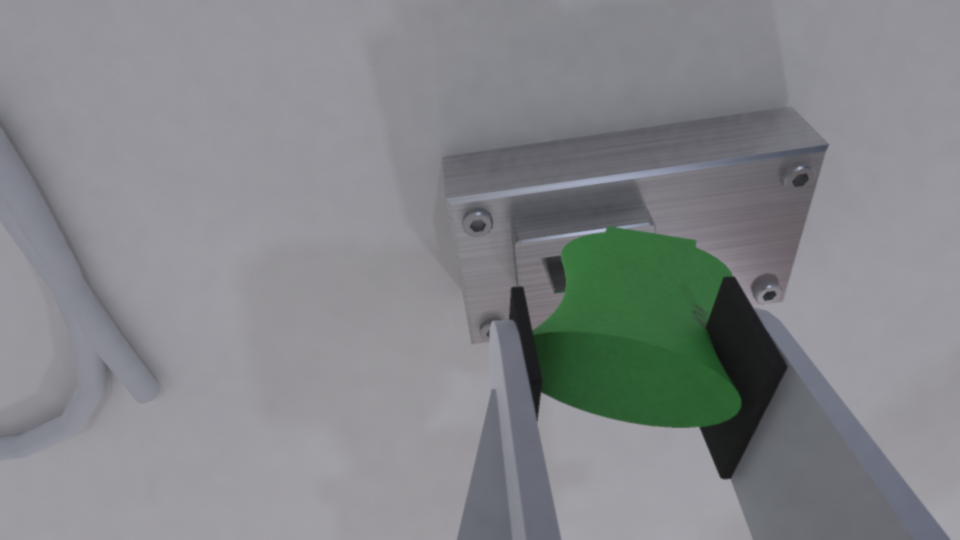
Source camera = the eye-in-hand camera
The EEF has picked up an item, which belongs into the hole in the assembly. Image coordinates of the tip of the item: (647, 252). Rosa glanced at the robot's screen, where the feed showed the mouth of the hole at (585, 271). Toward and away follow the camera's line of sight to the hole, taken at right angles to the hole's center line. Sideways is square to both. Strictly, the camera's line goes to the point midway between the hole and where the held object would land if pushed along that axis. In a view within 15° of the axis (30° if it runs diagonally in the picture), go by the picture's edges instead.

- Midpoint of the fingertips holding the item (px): (610, 341)
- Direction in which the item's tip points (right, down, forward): [0.33, -0.42, 0.85]
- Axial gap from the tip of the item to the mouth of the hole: 12.0 mm
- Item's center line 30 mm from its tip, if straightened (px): (711, 392)
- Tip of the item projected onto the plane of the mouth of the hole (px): (629, 211)

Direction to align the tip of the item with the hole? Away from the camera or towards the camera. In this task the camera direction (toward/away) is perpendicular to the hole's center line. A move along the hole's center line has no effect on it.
Away

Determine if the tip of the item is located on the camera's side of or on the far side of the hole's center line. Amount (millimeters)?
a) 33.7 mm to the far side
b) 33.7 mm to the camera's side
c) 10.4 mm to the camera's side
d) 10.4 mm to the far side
c

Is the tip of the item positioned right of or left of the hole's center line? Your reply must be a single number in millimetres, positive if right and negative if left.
+11.6

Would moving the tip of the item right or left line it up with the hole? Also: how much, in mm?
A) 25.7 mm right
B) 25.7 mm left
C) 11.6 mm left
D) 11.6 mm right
C

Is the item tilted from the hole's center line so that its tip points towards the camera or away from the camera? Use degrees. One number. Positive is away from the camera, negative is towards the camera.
+23.0

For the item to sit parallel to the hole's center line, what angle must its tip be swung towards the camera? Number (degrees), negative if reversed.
+23.0

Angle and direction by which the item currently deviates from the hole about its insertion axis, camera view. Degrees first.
7.1° clockwise

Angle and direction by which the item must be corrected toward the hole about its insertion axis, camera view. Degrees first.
7.1° counterclockwise

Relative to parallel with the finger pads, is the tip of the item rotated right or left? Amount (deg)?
Right, 23.2°
